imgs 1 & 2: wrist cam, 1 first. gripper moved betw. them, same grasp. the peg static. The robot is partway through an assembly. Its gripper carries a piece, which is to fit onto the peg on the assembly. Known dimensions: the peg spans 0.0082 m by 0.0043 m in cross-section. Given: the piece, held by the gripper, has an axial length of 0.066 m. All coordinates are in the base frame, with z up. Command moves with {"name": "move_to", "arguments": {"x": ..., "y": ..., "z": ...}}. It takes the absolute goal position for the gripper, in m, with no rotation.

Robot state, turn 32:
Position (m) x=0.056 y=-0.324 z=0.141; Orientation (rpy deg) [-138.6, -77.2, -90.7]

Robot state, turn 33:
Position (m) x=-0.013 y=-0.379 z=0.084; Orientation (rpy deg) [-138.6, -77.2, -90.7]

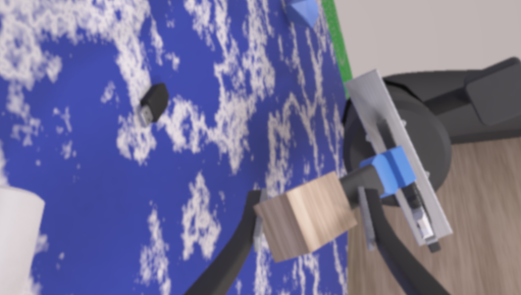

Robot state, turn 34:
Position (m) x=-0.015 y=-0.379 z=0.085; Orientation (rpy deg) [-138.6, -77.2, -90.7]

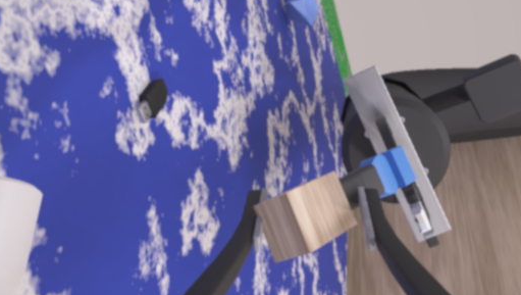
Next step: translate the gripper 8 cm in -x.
{"name": "move_to", "arguments": {"x": -0.095, "y": -0.379, "z": 0.085}}
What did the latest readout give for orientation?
[-138.6, -77.2, -90.7]
